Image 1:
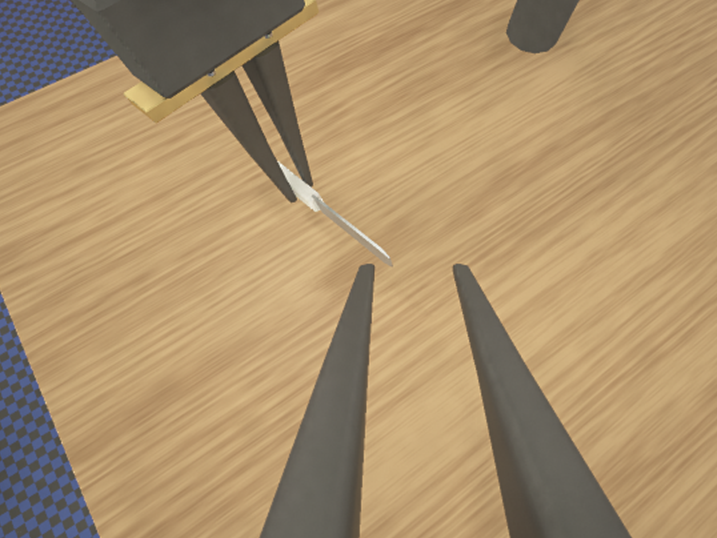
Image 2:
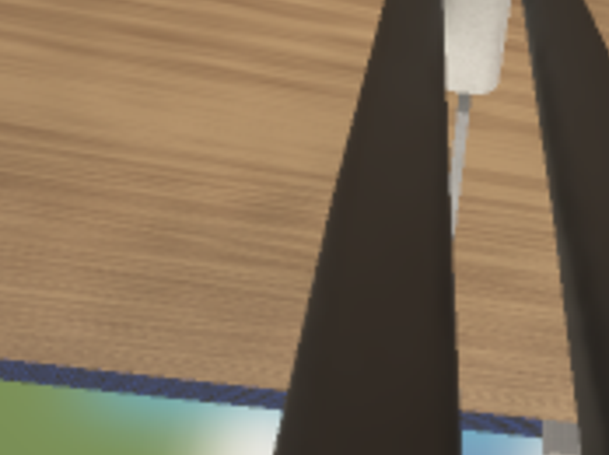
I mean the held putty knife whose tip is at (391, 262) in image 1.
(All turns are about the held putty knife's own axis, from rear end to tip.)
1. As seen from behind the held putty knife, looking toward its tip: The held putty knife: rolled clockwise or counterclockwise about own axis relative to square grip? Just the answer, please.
clockwise
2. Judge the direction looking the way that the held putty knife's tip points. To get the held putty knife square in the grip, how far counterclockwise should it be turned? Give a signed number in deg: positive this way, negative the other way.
+7
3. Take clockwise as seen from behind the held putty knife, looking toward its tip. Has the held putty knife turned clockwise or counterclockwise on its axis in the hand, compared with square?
clockwise
